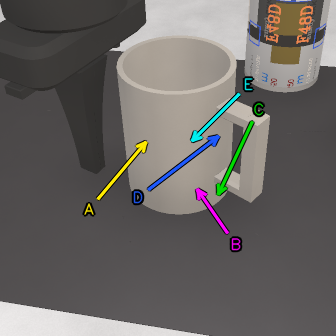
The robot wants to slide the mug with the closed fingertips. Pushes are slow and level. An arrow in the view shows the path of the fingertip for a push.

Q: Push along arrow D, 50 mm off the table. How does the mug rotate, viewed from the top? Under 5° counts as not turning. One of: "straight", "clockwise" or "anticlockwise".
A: anticlockwise
